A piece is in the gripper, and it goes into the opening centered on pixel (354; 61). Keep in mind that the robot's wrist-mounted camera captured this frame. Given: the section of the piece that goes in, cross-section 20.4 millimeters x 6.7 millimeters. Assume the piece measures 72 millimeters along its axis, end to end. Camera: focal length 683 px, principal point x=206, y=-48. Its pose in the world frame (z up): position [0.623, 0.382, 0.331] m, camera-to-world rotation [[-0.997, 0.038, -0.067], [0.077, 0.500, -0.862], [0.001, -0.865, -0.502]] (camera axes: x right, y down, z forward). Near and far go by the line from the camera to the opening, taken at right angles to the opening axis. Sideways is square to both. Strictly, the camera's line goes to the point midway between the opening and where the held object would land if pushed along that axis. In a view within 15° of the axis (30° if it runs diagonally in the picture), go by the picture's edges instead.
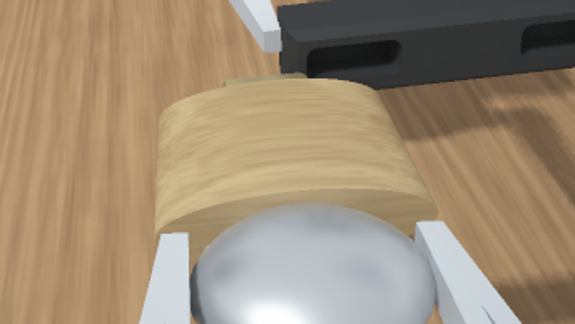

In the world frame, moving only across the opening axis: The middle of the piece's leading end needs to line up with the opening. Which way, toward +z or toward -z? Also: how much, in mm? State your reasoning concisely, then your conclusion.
Move to the right ≈ 22.2 mm, along [-0.93, -0.06, 0.37]
Move further from the camera ≈ 2.8 mm, along [-0.37, 0.15, -0.91]
z: 22.2 × 0.37 + 2.8 × -0.91 = 5.7 mm
Answer: 5.7 mm +z
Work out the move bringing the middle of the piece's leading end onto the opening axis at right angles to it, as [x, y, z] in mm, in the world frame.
[-21.6, -0.9, 5.6]
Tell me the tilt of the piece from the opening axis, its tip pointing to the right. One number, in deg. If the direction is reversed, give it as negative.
2
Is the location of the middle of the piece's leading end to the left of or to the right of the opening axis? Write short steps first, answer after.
Tip at x=264, y=87, opening at x=354, y=61
Gap along the axis ≈ 0.5 mm
Pushed straight in, it lands at x=264, y=86
Its miss has a component of 92.9 px to the left
Scale that way ≈ 4.19 px/mm
Offset = 92.9 / 4.19 = 22.2 mm
Answer: Left
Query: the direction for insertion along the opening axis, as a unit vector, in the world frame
[0.00, -0.99, -0.16]
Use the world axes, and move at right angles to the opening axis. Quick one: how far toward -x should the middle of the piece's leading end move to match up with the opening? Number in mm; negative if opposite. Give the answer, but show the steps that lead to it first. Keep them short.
Move to the right ≈ 22.2 mm, along [-0.93, -0.06, 0.37]
Move further from the camera ≈ 2.8 mm, along [-0.37, 0.15, -0.91]
x: 22.2 × -0.93 + 2.8 × -0.37 = -21.7 mm
Answer: 21.7
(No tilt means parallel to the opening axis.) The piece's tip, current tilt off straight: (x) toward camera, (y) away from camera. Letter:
y
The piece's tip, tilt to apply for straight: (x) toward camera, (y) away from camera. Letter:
x
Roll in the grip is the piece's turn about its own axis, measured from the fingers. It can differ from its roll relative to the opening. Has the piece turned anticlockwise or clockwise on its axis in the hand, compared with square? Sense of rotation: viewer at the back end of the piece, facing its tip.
Anticlockwise
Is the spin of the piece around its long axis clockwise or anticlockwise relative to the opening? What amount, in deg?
0°
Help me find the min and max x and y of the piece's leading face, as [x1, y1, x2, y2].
[223, 73, 305, 102]
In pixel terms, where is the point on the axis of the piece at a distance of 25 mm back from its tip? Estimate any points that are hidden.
x=279, y=151
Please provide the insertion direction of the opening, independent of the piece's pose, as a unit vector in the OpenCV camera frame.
[-0.08, -0.35, 0.93]
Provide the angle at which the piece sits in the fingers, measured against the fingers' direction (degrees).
0
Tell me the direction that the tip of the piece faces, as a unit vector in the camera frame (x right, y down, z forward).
[-0.04, -0.34, 0.94]
